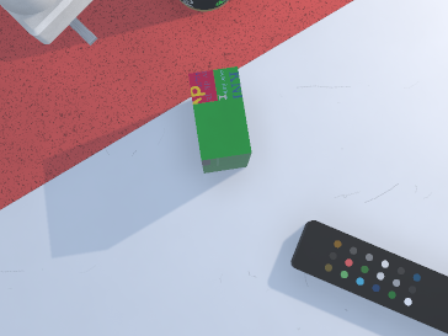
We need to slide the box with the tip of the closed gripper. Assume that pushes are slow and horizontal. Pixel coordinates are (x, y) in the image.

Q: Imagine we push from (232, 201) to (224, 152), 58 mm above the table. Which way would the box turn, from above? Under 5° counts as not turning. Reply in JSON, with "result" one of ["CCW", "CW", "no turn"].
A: {"result": "no turn"}
